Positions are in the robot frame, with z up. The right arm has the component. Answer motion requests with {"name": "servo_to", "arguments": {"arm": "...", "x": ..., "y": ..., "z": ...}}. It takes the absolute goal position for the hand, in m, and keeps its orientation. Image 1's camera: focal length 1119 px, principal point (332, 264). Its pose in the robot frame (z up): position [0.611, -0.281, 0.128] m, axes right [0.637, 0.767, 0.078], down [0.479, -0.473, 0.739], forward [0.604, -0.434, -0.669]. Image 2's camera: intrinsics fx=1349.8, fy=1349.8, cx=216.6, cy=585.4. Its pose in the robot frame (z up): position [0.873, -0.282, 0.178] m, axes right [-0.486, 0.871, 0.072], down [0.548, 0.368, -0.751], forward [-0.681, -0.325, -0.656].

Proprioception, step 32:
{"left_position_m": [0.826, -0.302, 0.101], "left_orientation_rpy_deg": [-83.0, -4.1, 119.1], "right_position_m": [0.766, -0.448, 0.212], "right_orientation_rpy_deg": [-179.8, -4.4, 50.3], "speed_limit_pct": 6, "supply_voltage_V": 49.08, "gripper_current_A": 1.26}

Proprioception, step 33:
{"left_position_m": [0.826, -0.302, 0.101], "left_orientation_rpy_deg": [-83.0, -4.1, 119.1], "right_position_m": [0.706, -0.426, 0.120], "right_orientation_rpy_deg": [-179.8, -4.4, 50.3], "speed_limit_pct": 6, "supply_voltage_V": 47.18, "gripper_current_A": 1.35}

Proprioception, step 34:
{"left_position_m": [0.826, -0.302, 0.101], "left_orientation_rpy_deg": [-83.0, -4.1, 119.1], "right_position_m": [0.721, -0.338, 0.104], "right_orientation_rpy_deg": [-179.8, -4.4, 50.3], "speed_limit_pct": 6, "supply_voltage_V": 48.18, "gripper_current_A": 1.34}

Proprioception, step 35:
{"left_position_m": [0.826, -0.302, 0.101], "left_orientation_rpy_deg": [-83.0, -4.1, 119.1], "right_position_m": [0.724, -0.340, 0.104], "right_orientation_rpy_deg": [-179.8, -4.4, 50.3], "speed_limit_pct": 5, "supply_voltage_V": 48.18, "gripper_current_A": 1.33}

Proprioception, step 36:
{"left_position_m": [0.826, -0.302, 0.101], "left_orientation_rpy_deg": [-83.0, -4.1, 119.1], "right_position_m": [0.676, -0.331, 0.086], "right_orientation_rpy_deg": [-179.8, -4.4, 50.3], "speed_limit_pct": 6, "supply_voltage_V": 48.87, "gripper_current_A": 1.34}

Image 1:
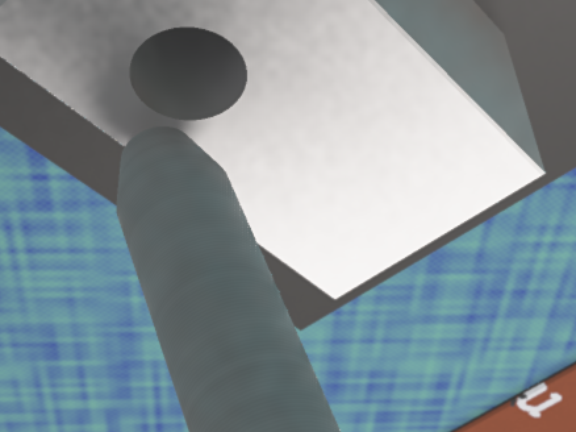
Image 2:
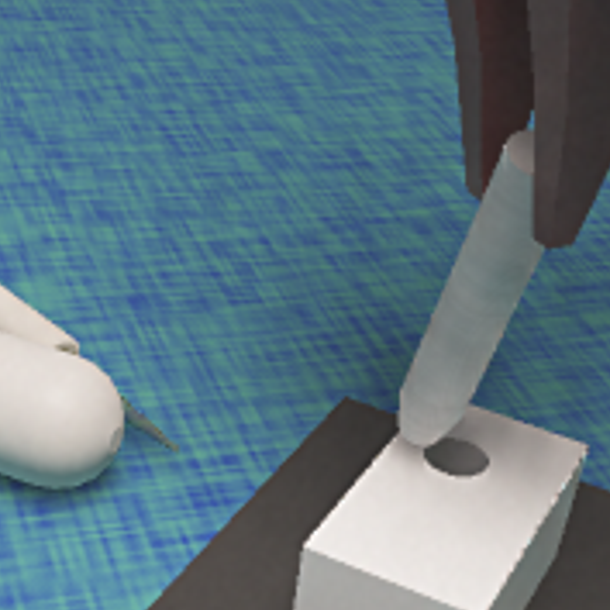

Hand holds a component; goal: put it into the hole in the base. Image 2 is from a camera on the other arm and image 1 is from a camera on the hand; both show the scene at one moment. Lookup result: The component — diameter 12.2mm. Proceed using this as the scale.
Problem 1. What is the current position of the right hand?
[0.676, -0.331, 0.086]
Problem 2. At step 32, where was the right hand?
[0.766, -0.448, 0.212]
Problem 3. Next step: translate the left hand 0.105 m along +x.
{"name": "servo_to", "arguments": {"arm": "left", "x": 0.931, "y": -0.302, "z": 0.101}}
